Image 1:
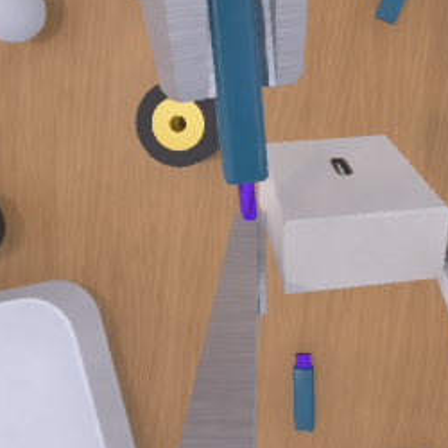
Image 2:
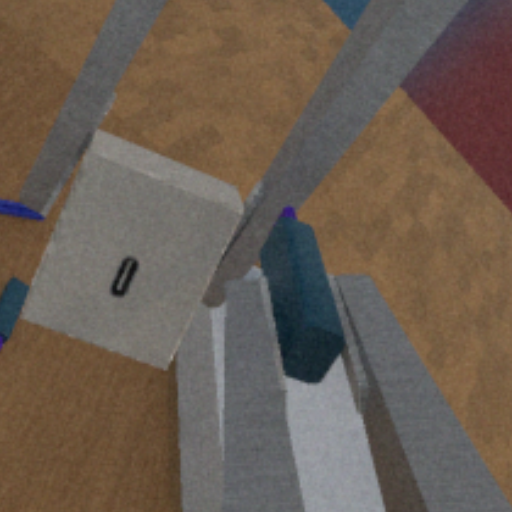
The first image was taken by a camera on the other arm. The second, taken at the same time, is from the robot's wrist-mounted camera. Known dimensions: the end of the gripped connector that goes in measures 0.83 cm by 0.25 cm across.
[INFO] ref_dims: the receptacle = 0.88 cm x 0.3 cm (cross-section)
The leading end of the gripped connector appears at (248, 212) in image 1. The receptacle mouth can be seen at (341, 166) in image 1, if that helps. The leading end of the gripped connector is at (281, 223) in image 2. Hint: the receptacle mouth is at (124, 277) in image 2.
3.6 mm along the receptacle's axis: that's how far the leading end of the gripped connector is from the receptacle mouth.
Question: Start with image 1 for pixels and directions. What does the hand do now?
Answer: Swing the gripped connector's back end 4 degrees right and 8 degrees to the near side, pivoting on its leading end. Move the gripped connector 18 mm right and 28 mm to the far side. Then guide it straight in.
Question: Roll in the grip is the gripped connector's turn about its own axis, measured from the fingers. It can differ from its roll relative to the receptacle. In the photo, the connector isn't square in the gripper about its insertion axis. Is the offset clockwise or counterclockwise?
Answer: Clockwise
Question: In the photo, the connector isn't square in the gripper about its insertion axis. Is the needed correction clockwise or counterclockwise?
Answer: Counterclockwise
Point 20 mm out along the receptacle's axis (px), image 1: (344, 78)
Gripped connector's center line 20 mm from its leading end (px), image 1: (238, 100)
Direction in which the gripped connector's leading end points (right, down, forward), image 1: [0.07, 0.95, 0.29]
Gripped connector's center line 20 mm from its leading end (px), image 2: (294, 280)
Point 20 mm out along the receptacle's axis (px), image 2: (120, 323)
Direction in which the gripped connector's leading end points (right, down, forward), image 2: [-0.04, -0.50, 0.86]
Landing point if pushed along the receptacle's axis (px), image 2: (278, 217)
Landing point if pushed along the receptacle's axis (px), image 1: (249, 230)
